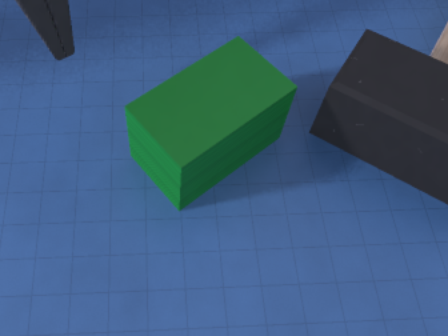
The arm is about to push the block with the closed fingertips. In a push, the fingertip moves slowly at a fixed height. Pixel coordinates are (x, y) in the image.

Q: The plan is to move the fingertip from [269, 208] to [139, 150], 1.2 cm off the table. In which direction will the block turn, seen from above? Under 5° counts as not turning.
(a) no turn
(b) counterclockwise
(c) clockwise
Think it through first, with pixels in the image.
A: In the image, it goes mostly left.
The center of mass is at [208, 123]. Projected to the push's height, it's at [207, 136].
The push's line passes below the center of mass.
Pushing left, below the center of mass, turns it clockwise.
Answer: c
